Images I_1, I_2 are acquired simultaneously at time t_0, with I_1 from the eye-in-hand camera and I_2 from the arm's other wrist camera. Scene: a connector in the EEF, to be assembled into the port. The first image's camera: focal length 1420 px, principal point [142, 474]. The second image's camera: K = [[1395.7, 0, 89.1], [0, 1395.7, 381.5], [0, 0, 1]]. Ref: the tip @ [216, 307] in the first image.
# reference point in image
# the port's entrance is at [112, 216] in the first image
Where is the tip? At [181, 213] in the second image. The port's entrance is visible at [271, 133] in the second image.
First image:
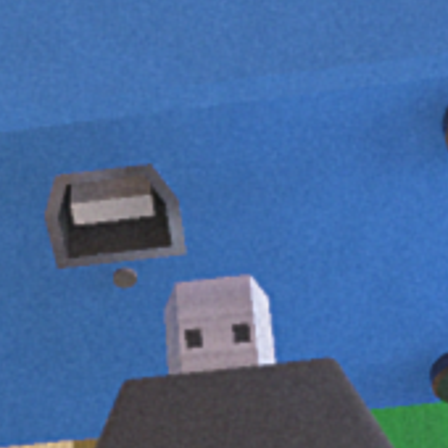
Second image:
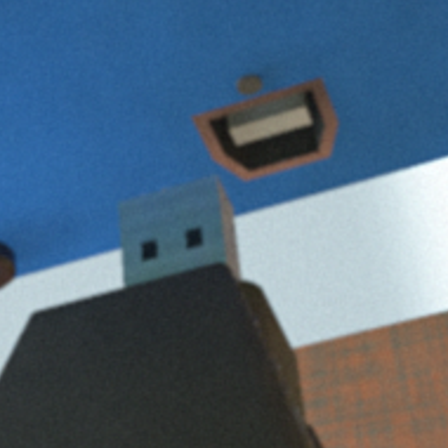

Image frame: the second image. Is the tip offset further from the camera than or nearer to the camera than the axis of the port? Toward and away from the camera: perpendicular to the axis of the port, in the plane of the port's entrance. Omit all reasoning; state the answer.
nearer

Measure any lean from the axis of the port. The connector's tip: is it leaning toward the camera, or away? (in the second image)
away

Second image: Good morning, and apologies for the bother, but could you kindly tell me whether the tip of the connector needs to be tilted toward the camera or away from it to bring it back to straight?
Toward

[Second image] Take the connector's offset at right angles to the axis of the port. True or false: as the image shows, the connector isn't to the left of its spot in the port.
False

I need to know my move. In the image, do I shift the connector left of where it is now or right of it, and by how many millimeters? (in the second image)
Right of it, 8.0 mm
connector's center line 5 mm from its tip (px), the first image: [220, 358]
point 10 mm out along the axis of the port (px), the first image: [115, 309]
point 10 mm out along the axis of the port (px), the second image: [287, 233]
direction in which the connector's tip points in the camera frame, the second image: [-0.04, -0.84, 0.54]
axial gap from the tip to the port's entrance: 7.9 mm
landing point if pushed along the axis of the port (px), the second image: [172, 136]
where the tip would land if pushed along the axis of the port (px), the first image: [210, 235]
